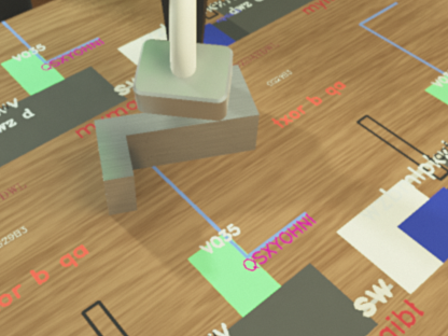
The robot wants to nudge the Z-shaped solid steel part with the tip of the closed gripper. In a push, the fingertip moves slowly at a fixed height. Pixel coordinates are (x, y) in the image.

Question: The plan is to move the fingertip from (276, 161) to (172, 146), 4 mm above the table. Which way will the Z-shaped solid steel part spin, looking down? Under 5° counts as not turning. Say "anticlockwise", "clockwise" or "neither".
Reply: anticlockwise
